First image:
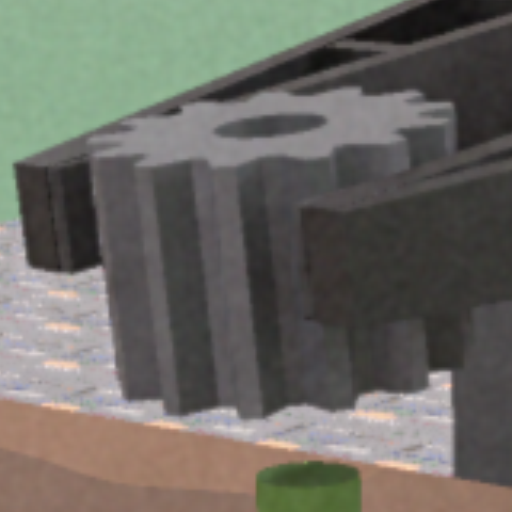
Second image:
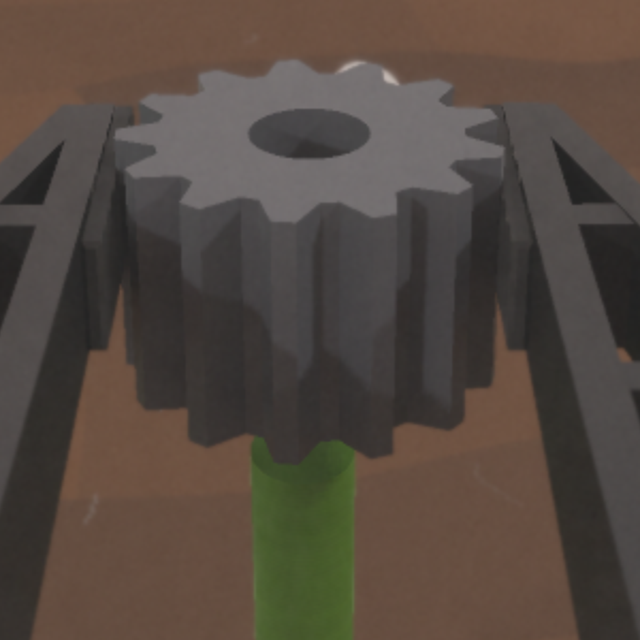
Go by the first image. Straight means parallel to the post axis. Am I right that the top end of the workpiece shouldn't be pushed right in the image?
No

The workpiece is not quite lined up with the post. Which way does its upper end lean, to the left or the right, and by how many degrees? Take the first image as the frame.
To the left, 4°

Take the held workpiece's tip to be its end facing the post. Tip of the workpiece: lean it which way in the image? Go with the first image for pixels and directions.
Left

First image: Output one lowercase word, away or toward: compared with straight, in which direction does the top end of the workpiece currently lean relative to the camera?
toward

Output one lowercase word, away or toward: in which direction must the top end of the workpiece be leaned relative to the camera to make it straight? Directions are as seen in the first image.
away

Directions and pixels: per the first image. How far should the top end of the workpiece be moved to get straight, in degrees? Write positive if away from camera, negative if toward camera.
+3°
